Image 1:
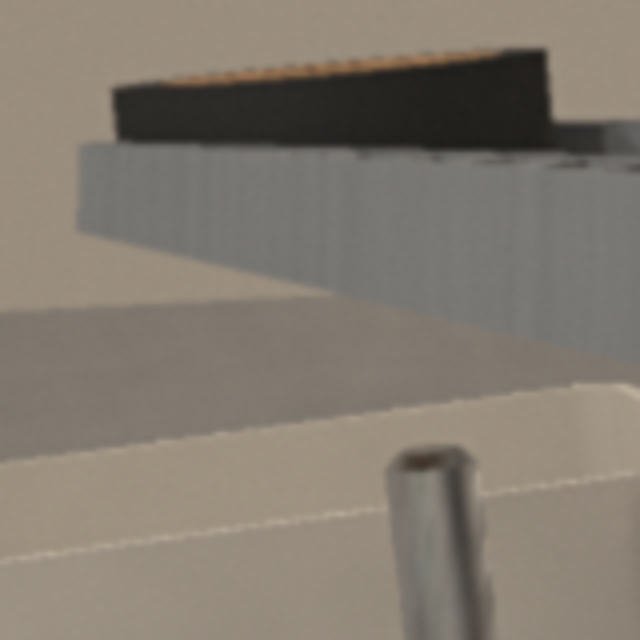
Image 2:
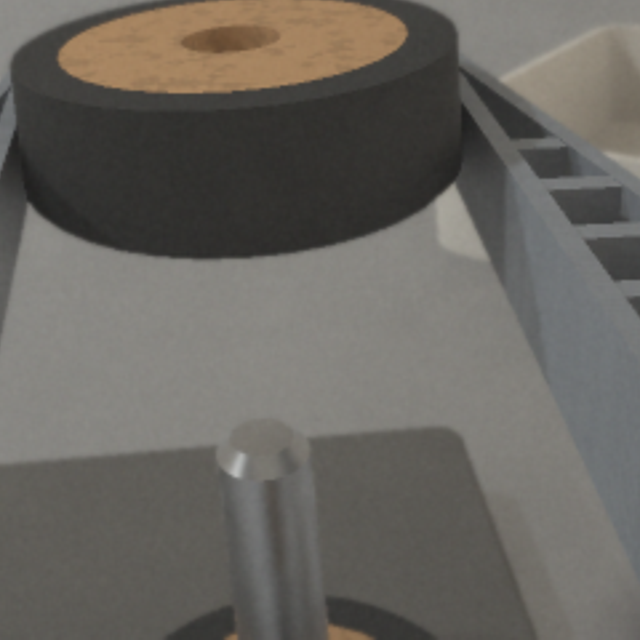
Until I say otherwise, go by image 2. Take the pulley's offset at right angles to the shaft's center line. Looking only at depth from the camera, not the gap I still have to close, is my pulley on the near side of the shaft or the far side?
It's on the far side.

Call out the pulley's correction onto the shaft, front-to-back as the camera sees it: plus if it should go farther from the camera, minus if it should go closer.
-8.1 mm

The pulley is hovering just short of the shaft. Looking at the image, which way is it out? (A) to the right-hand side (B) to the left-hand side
A
